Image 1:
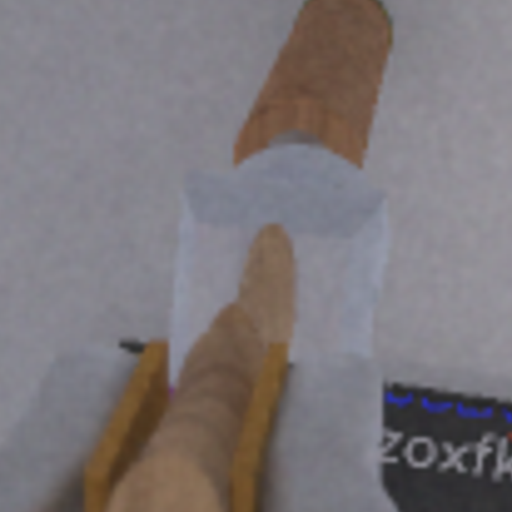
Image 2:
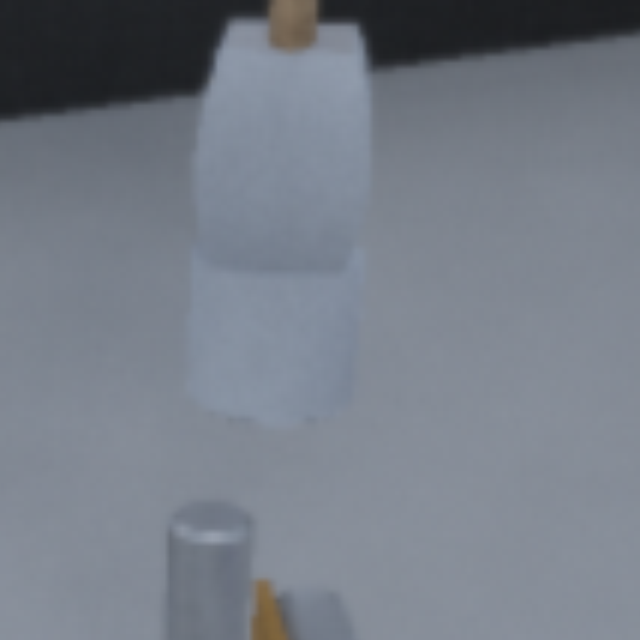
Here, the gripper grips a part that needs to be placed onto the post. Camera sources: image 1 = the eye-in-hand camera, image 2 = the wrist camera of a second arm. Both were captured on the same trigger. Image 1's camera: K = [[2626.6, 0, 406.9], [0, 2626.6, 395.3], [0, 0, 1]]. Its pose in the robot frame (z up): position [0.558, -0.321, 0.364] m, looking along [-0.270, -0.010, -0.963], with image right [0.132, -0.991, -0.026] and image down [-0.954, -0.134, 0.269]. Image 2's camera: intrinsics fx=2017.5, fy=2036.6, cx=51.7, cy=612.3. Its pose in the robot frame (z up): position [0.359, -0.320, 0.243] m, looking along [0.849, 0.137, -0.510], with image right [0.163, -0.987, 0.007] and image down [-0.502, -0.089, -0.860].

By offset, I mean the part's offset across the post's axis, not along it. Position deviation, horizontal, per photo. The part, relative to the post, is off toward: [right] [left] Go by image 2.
Right
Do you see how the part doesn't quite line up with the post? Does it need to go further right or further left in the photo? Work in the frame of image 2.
It needs to go further left.
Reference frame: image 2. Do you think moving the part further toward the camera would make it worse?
No
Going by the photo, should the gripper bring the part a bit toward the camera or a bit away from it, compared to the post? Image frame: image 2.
A bit toward the camera, 7.7 mm.
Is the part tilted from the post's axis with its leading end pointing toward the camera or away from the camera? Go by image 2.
toward
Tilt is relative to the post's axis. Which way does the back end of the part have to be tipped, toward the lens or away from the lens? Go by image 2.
Toward the lens
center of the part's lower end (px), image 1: (296, 237)
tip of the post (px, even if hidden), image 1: (244, 308)
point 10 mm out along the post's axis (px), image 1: (232, 339)
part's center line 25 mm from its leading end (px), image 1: (271, 298)
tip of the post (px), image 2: (212, 516)
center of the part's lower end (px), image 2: (269, 394)
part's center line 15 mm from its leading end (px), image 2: (280, 217)
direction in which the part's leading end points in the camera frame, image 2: [-0.01, 0.89, 0.46]
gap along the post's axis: 7.7 mm
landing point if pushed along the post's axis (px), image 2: (264, 476)
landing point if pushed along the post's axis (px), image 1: (303, 216)
